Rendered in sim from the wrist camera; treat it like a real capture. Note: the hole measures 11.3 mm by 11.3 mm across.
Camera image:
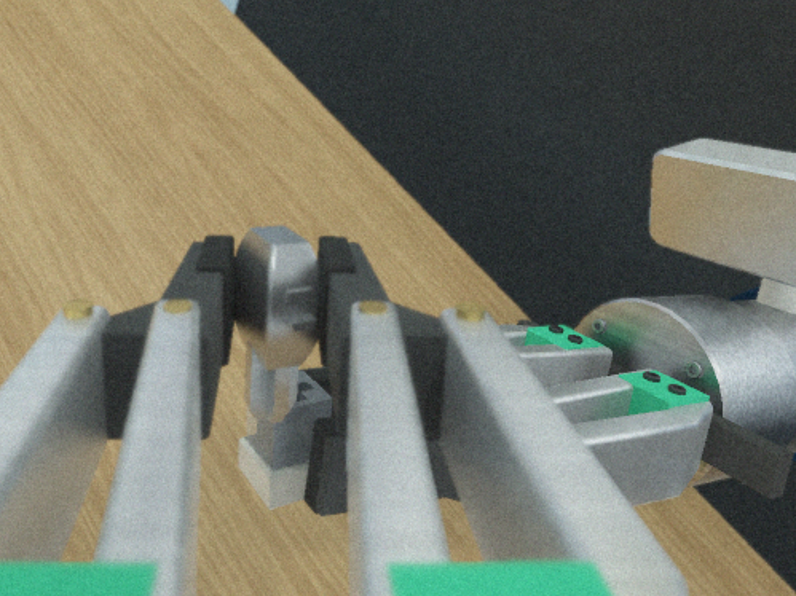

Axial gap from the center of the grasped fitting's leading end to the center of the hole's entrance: 2.4 mm
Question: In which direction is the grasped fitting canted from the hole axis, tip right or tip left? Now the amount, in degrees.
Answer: Left, 2.1°
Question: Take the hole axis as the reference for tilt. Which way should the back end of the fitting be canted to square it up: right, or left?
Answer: It should be canted left.
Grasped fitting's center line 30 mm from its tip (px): [276, 279]
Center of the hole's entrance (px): [288, 390]
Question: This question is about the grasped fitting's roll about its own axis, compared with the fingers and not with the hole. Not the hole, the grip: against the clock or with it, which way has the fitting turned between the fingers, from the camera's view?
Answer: against
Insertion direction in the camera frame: [-0.02, 0.97, 0.25]
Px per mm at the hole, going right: 4.3
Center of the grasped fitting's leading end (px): [269, 413]
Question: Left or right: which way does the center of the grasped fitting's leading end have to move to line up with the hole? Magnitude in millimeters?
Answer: Right, 4.1 mm
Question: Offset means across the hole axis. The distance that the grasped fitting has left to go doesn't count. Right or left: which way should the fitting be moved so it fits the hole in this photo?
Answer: right
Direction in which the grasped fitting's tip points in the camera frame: [-0.05, 0.97, 0.24]
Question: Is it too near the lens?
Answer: Yes
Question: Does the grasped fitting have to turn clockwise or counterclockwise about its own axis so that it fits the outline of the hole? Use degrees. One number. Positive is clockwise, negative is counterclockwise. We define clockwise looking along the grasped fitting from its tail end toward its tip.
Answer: -1.7
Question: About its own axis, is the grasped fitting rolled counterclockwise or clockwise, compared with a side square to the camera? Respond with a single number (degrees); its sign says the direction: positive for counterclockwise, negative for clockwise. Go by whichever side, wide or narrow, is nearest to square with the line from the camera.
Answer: 24.7
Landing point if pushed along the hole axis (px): [269, 424]
